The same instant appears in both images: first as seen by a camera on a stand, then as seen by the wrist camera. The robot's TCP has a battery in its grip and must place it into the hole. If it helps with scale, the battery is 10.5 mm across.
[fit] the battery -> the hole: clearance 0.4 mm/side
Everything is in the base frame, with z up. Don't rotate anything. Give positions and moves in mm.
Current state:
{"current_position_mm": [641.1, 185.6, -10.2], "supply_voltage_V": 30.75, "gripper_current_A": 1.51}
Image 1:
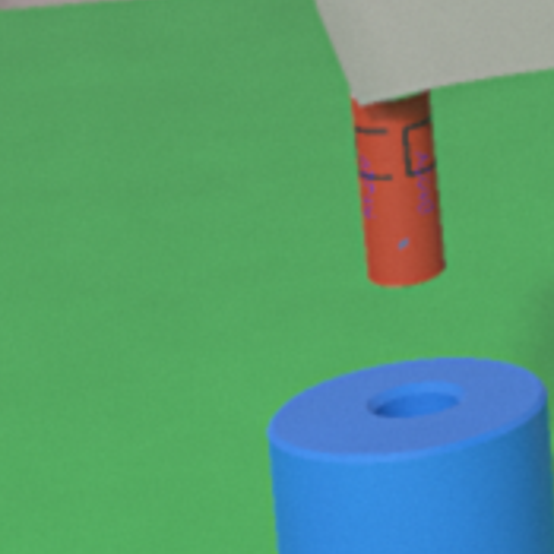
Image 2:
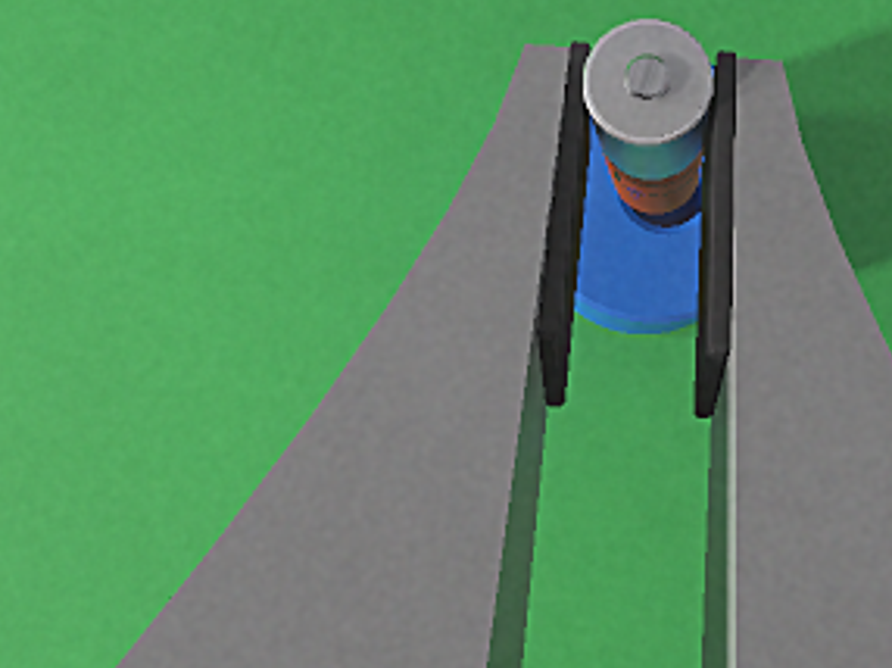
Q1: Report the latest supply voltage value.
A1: 30.75 V
